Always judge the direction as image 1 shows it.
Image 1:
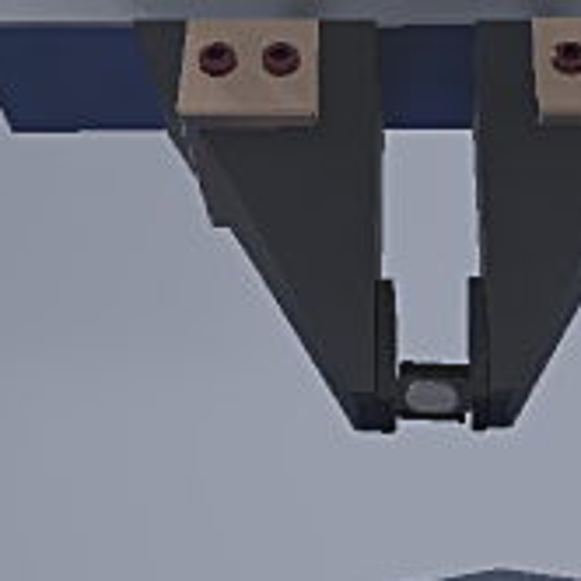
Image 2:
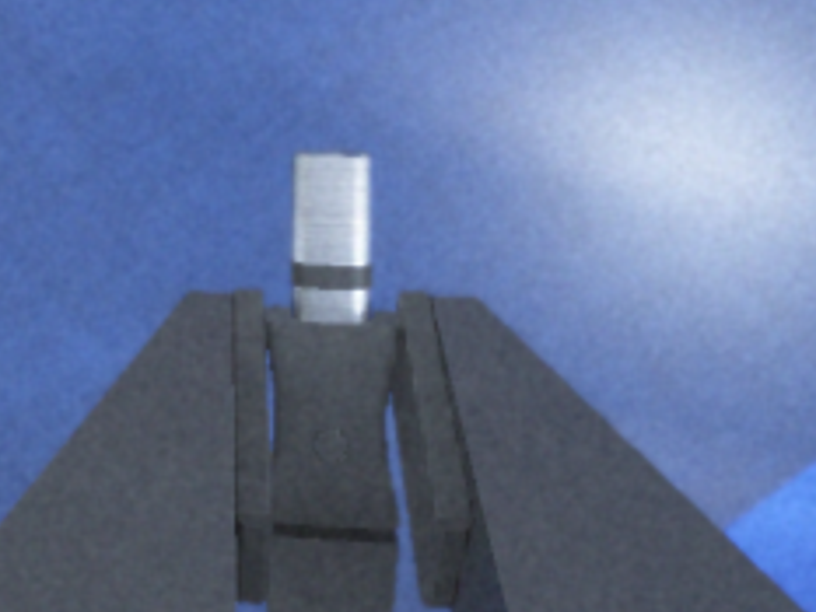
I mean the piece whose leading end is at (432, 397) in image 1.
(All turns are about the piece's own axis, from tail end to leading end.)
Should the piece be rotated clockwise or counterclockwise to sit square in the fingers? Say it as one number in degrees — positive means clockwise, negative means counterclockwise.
-5
